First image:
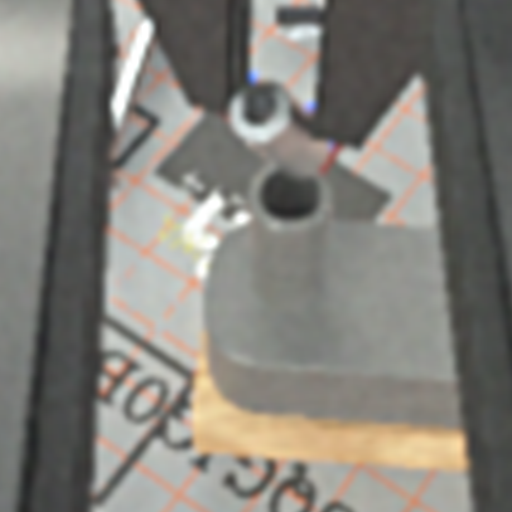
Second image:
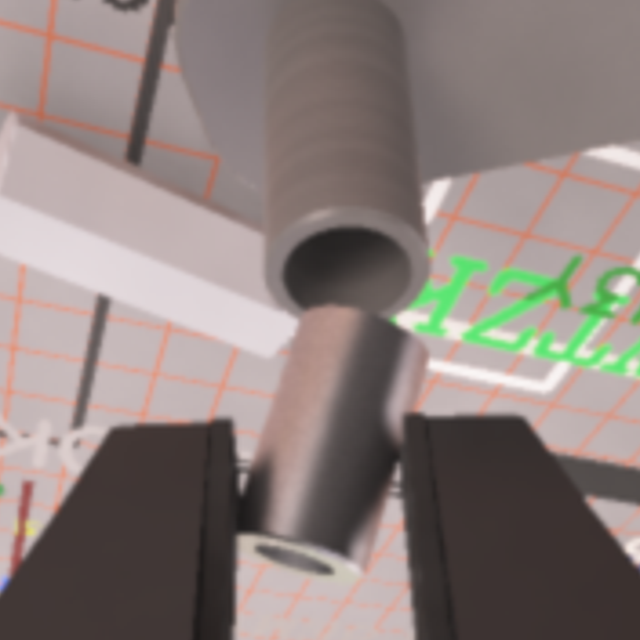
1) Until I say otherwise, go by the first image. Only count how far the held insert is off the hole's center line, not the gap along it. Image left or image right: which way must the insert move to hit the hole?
Image left
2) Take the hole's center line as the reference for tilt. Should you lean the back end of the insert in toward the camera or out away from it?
away
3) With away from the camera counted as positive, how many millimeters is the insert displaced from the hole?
3 mm
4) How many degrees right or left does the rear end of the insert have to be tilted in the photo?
22° right.
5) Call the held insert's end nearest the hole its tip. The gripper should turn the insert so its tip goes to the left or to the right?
So the tip goes to the left.
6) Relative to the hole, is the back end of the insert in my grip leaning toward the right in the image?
No
